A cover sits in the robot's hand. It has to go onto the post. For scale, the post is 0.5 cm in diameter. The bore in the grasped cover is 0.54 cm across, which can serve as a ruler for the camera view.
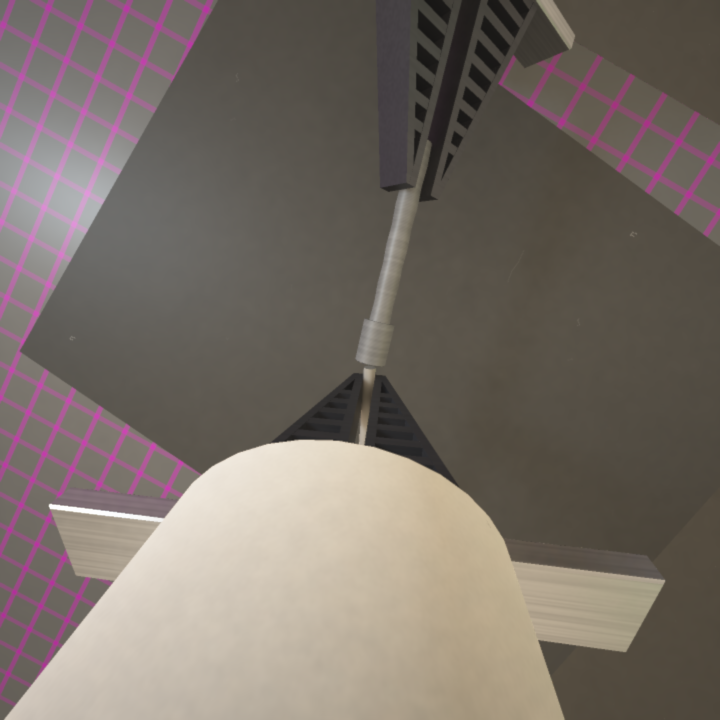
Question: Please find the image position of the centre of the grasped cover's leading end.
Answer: [370, 362]
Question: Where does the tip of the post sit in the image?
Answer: [369, 367]
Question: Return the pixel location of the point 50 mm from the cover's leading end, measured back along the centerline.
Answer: [397, 243]
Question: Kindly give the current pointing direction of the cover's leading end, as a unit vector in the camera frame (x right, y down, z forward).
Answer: [-0.22, 0.96, 0.17]
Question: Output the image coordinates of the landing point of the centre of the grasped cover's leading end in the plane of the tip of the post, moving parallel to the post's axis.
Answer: [369, 367]
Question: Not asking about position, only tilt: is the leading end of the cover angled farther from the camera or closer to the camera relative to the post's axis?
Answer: closer
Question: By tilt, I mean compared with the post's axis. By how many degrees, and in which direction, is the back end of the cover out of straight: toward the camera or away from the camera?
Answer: 6°, away from the camera
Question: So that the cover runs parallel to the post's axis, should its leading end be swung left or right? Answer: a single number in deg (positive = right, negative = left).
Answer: 9
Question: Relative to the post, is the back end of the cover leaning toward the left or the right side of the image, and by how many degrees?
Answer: Toward the right side, 9 degrees
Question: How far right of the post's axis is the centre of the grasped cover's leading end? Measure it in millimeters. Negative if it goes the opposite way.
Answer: 0.0
